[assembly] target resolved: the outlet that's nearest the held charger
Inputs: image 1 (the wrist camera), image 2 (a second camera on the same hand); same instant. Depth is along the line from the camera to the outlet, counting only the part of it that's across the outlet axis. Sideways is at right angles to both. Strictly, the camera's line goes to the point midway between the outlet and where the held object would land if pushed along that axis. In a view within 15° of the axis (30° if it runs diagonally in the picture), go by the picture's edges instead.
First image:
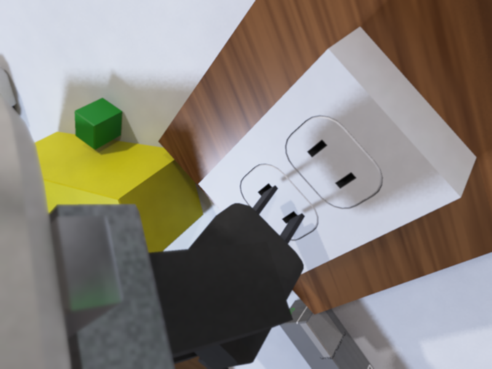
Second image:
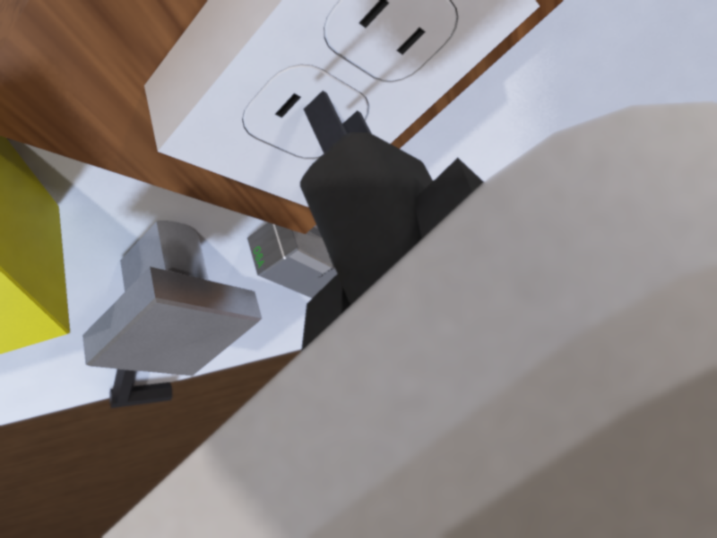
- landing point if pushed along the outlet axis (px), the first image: (289, 198)
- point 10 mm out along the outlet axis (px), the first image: (262, 220)
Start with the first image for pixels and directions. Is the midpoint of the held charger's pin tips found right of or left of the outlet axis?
right
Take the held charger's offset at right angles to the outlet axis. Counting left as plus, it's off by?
-1.7 mm
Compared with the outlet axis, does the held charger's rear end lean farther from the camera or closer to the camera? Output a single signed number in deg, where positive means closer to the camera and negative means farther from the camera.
-1.1
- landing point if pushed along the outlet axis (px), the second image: (328, 99)
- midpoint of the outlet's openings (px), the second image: (308, 116)
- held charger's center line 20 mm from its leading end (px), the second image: (365, 176)
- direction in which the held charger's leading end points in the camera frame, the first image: [0.47, -0.58, 0.67]
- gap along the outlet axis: 3.5 mm
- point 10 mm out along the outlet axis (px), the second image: (319, 146)
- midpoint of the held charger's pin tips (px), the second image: (332, 109)
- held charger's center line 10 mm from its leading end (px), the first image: (271, 223)
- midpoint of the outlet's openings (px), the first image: (277, 203)
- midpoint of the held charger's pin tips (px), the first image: (284, 203)
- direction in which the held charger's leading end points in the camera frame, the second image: [-0.37, -0.83, 0.42]
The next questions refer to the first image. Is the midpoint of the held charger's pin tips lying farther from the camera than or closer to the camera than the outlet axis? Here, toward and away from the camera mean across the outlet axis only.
closer
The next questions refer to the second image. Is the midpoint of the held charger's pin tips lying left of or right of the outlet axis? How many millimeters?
5.8 mm right
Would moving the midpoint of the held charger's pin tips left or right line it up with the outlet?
left
